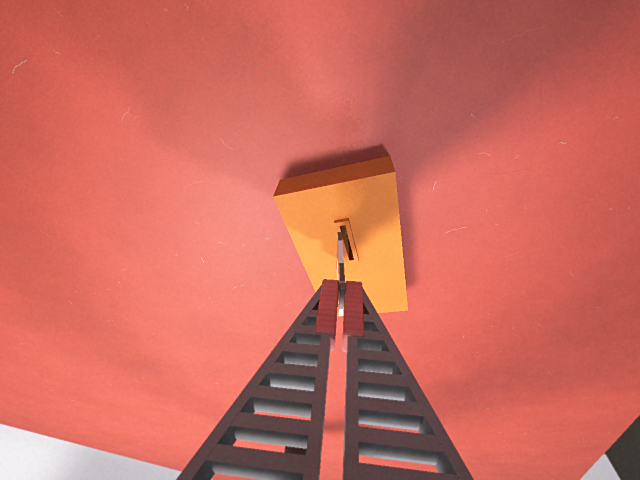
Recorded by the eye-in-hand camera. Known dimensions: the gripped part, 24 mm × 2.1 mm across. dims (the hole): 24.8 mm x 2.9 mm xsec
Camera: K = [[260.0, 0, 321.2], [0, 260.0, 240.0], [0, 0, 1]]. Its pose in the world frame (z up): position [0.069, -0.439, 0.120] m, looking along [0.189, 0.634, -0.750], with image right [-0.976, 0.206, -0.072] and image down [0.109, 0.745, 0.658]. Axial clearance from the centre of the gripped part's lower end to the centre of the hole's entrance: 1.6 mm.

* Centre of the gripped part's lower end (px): [338, 247]
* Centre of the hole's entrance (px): [347, 243]
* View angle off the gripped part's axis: 49.6°
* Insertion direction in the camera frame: [0.07, -0.66, 0.75]
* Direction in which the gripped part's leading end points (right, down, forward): [0.01, -0.74, 0.67]
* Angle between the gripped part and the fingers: 14.9°
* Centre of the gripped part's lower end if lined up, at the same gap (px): [347, 245]
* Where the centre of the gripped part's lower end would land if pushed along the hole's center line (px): [339, 245]
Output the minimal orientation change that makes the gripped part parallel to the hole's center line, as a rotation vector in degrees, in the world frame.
[7, 2, 0]
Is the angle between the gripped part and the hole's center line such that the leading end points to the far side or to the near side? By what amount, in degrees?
Near side, 6.8°
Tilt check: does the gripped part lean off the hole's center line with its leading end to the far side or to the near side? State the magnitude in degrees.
Near side, 6.8°
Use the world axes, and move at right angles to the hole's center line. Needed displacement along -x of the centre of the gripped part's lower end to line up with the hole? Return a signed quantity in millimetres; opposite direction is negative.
4.4
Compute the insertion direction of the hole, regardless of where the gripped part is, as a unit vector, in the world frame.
[0.00, 0.00, -1.00]
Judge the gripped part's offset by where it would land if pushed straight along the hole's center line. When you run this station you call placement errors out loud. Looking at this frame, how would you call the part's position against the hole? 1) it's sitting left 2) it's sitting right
1
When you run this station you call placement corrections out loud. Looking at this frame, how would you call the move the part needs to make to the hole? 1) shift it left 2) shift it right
2
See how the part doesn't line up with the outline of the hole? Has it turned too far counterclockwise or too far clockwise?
clockwise
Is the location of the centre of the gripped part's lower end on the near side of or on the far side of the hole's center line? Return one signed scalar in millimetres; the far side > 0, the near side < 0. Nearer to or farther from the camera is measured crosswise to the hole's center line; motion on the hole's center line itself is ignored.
1.2
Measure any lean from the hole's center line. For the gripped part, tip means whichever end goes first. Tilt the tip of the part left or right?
Right
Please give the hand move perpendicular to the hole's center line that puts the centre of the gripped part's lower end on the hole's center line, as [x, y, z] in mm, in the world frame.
[-4.4, -0.5, 0.0]
